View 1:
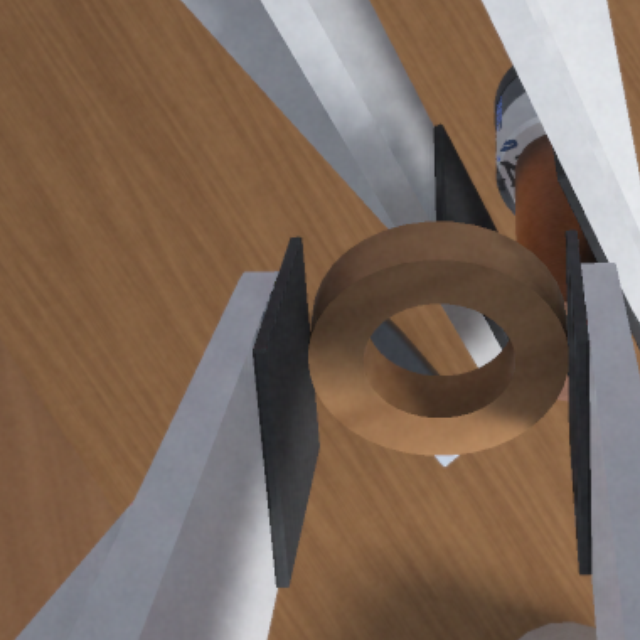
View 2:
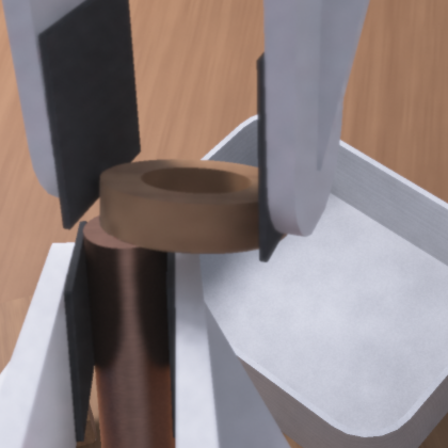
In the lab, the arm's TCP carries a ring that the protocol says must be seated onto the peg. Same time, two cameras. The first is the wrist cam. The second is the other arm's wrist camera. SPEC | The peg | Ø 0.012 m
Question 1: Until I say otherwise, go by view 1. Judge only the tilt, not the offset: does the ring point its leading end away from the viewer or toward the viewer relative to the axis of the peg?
Toward
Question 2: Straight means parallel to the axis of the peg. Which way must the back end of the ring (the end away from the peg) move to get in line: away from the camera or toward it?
Toward it
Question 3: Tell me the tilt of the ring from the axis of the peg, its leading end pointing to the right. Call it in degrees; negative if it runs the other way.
-1
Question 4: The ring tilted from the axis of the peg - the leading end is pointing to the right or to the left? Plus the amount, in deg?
Left, 1°
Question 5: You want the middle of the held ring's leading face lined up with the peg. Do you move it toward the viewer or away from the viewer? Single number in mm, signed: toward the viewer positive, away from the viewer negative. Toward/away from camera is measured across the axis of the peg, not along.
-7.2
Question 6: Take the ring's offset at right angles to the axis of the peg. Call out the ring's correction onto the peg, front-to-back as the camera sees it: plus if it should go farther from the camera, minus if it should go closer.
+7.2 mm
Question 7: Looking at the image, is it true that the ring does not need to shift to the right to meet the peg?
No
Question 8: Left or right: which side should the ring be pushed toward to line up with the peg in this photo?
right
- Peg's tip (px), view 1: (576, 352)
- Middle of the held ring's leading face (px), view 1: (440, 320)
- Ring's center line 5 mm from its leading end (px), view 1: (440, 353)
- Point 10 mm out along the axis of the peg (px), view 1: (580, 400)
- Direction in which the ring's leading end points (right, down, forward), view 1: [-0.09, -0.63, 0.77]
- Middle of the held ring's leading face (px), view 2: (194, 226)
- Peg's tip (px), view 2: (125, 228)
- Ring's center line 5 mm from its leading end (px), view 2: (196, 189)
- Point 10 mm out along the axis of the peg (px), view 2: (121, 164)
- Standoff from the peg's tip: 6.2 mm
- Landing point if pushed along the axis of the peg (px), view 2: (195, 267)
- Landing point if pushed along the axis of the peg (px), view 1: (442, 292)
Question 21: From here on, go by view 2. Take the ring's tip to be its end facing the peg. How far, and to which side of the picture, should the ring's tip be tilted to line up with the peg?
4° to the right
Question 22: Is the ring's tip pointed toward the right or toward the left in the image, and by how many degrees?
Toward the left, 4°
